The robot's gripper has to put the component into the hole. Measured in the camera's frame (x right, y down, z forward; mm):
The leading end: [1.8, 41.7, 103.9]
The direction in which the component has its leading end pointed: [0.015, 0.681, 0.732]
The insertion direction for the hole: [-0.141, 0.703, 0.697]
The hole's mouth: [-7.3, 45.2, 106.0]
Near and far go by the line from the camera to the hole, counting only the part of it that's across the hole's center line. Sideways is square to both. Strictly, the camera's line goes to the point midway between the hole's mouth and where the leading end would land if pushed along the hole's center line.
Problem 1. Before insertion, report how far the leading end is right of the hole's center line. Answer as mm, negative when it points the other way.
+7.9
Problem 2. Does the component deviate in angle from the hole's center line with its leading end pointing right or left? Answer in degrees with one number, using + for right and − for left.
+8.0
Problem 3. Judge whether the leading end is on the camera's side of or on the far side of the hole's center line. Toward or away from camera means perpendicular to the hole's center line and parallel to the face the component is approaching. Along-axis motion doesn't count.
far side
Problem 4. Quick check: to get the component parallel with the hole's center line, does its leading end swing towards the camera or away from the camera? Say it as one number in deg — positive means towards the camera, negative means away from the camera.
+4.6
